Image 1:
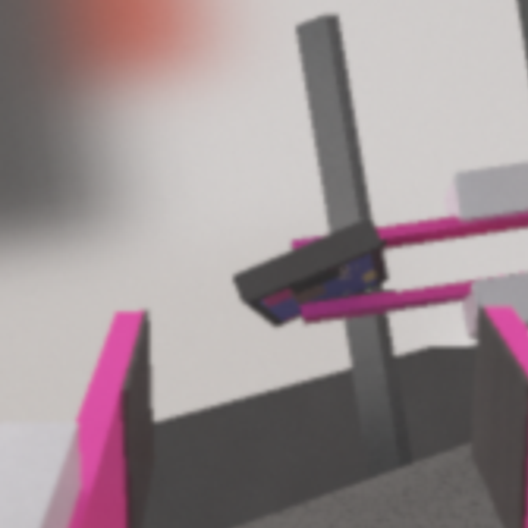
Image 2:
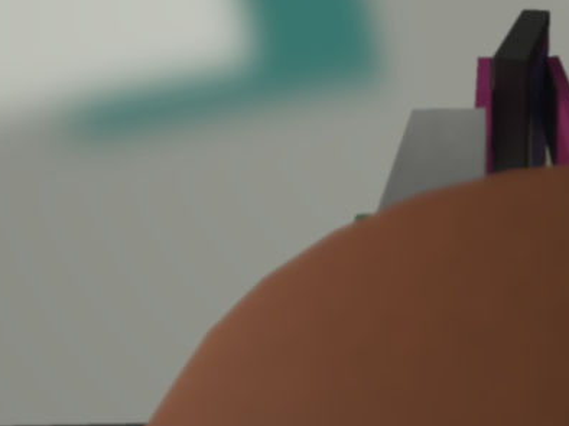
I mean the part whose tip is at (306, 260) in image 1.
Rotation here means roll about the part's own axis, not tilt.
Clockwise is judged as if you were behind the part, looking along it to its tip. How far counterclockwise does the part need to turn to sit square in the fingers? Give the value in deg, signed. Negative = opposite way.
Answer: 14
